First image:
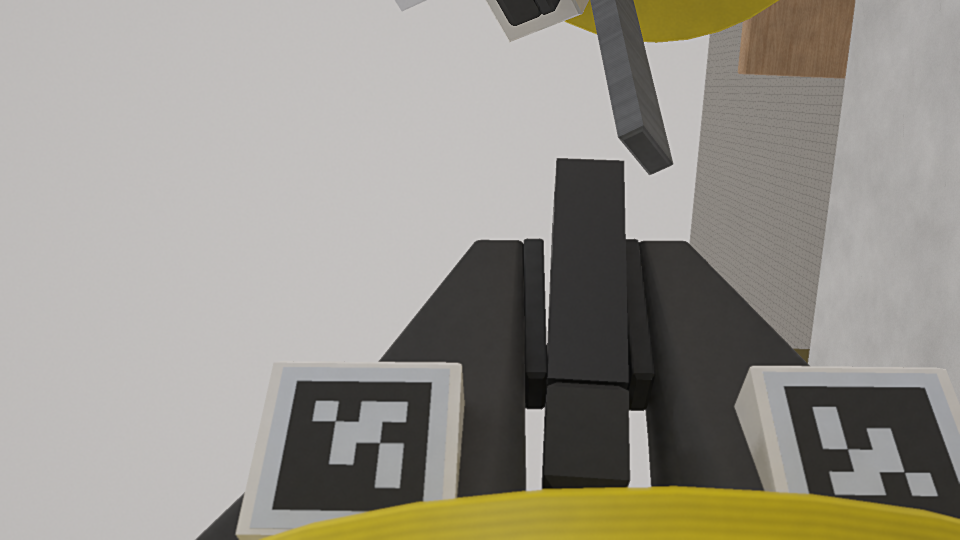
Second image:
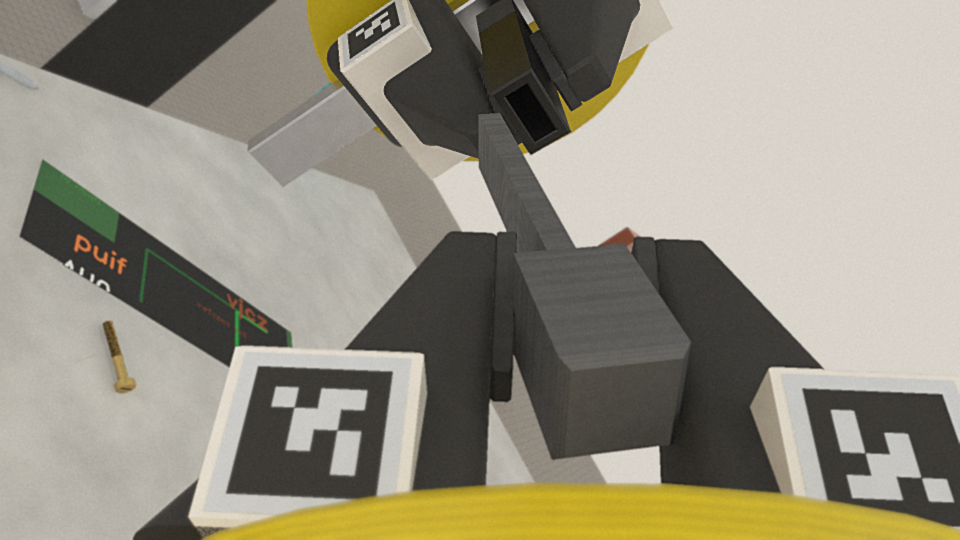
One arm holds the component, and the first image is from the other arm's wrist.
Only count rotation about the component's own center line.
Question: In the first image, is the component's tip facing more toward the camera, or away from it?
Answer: toward
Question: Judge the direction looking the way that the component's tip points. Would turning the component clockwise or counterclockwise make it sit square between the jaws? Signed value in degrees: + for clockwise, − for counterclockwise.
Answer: +1
